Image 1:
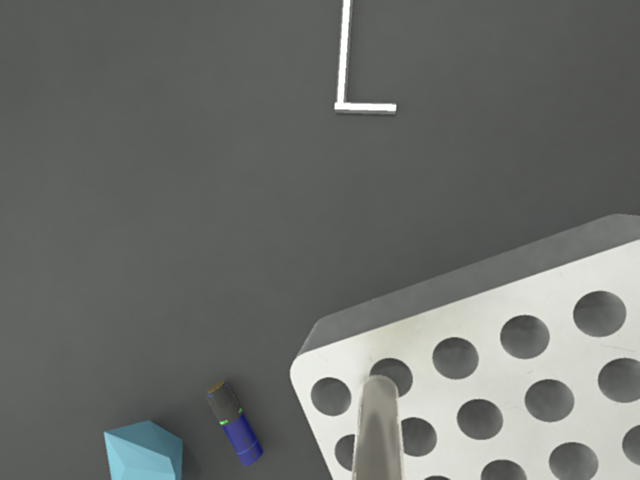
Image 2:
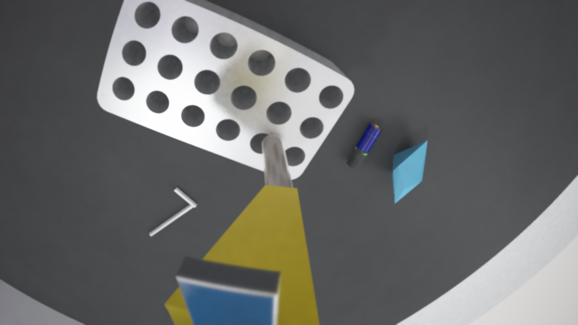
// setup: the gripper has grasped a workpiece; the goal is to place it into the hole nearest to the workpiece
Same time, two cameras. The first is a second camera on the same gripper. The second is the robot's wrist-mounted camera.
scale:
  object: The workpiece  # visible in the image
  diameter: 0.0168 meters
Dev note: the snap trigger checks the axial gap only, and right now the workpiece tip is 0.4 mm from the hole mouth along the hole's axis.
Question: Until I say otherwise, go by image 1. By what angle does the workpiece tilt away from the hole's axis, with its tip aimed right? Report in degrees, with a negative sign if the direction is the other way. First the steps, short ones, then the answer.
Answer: Tip at (378,391)
50 mm back along its center line: (378,474)
If it were straight, that would be at (374,470)
The difference has a component of 4.8 px right
At about 3.22 px/mm, that's 4.8 / 3.22 = 1.5 mm
Its rear end leans asin(1.5 / 50) = 2° that way, so its tip points left
Final answer: -2
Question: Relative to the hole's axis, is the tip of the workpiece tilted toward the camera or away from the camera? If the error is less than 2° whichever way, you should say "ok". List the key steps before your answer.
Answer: If it were straight, the workpiece would be seen about 28° from end-on
It's seen about 29° from end-on
Its rear end leans 29 - 28 = 1° away from the camera, so its tip points toward the camera
Final answer: ok
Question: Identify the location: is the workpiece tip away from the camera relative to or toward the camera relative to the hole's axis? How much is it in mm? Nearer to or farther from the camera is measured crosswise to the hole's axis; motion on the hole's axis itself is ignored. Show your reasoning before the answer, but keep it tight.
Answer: Image 1: tip at (378,391), hole at (390,378)
Image 2: tip at (272,143), hole at (261,143)
Let g be the gap along the axis, d the offset away from image 1's camera, and s the offset to the right in image 1
s ≈ -5.1 mm
In image 1 it looks 5.8 mm out along the axis: 0.44 g + 0.9 d + 0.03 s = 5.8
In image 2 it looks 0.4 mm out along the axis: 0.5 g - 0.52 d - 0.69 s = 0.4
Solving: g = 0.4 mm, d = 6.4 mm
Final answer: away, 6.4 mm
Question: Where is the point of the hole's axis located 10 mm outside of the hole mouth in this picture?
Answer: (390,389)
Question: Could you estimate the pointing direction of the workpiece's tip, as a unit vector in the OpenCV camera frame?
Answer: [0.14, -0.16, 0.98]
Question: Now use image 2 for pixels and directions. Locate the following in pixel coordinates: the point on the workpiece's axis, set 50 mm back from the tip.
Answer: (278,179)
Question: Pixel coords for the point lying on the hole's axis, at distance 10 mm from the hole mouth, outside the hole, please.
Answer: (262,150)
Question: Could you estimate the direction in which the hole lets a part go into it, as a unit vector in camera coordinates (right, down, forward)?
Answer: [-0.11, -0.55, 0.83]
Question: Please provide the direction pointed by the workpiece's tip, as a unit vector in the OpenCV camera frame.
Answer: [-0.11, -0.52, 0.85]
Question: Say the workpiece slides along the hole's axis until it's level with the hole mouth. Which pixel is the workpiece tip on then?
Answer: (272,143)
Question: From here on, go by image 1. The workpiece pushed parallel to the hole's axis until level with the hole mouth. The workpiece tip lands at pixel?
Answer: (378,391)
